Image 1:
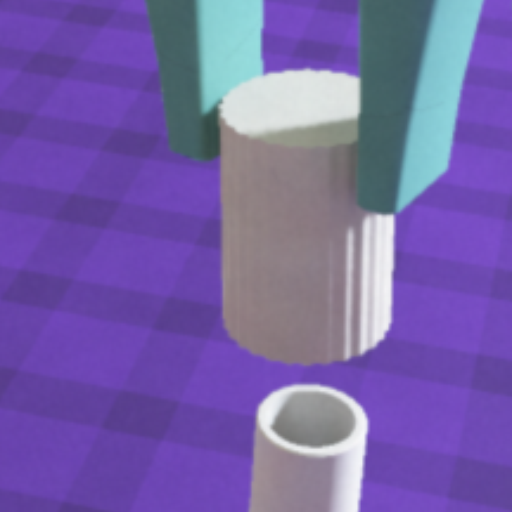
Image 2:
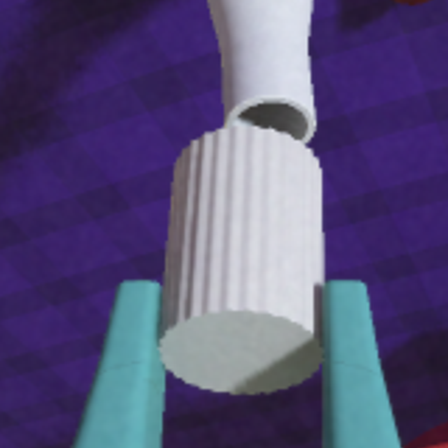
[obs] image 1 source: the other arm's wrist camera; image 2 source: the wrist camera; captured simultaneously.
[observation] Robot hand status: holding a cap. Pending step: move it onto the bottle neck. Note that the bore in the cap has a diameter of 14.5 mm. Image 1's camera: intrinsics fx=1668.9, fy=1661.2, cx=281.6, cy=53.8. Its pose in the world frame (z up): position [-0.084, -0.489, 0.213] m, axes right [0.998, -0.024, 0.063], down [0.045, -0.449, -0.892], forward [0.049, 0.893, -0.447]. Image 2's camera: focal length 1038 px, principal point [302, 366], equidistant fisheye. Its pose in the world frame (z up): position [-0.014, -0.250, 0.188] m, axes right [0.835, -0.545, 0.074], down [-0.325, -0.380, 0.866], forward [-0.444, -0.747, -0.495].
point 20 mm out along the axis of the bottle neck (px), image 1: [324, 272]
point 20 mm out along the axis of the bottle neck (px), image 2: [278, 245]
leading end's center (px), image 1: [306, 317]
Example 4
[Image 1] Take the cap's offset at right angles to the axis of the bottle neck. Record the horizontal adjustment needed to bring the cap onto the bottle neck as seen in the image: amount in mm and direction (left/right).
2 mm right
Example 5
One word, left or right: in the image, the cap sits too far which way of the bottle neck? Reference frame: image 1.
left
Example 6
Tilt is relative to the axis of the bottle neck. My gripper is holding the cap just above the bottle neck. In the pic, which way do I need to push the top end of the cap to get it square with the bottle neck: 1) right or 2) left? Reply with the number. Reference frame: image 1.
1
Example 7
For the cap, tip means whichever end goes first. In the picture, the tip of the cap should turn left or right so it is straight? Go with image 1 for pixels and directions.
left
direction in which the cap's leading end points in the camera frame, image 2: [0.00, -0.87, 0.50]
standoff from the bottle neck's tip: 11 mm
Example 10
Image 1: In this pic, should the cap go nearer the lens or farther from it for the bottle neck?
Nearer
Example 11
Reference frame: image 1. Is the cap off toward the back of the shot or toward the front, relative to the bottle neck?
Toward the back
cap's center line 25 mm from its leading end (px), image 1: [308, 120]
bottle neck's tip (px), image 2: [270, 128]
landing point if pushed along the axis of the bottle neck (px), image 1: [299, 393]
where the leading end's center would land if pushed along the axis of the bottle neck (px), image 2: [244, 114]
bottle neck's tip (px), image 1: [311, 418]
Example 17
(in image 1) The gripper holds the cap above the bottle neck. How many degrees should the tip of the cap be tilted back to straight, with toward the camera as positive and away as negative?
-2°
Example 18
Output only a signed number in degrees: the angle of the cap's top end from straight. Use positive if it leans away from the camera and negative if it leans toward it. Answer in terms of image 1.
2
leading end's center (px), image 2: [247, 175]
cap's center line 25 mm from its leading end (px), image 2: [241, 343]
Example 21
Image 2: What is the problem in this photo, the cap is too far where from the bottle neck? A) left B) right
A
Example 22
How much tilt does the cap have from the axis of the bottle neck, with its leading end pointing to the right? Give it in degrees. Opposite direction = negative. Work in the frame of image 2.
+4
